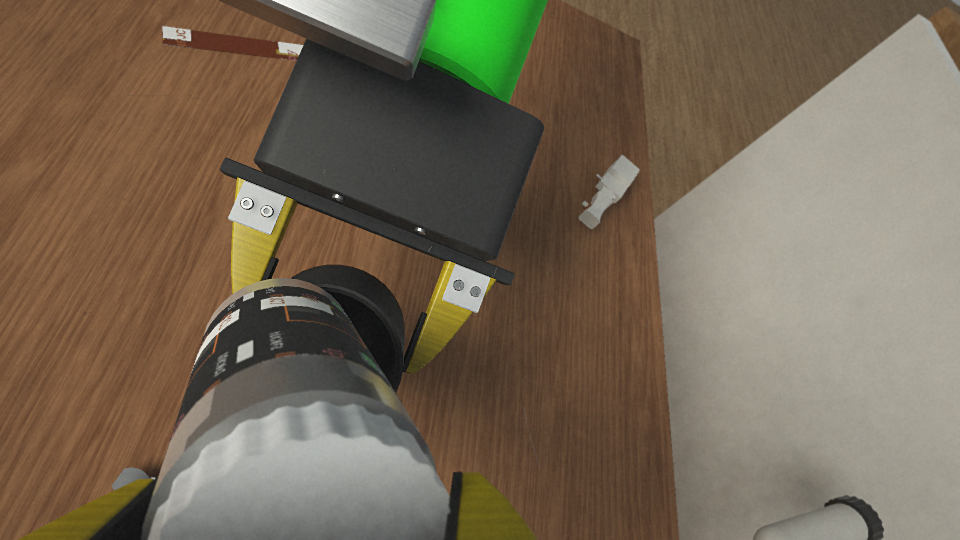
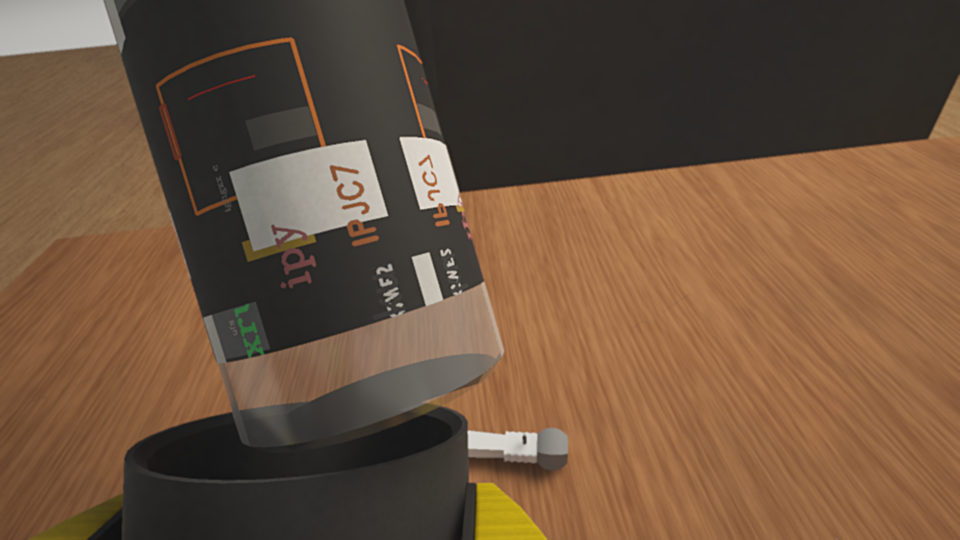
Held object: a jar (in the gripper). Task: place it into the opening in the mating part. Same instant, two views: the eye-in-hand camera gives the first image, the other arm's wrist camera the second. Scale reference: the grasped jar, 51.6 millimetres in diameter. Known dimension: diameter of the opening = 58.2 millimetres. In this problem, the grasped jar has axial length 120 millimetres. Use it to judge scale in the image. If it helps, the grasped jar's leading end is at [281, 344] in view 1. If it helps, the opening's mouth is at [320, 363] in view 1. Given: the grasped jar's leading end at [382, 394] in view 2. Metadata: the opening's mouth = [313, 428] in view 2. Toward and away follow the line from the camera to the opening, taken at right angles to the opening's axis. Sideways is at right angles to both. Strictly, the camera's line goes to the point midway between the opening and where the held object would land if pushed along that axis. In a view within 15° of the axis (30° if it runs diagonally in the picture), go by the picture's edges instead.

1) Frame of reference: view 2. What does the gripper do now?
Swing the jar's tail end 16° to the right and 2° away from the viewer, pivoting on its leading end. Move the jar 14 mm to the left and 9 mm away from the viewer. Then push it straight in.
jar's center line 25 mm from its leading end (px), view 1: [284, 368]
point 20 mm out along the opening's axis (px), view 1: [310, 384]
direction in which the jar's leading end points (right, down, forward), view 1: [-0.40, -0.18, 0.90]
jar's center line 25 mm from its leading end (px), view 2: [345, 274]
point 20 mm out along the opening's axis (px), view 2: [313, 331]
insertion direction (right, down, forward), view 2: [0.02, 1.00, -0.07]
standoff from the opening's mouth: 8 mm
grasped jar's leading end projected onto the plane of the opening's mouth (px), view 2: [382, 433]
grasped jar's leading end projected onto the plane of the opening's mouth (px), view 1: [286, 338]
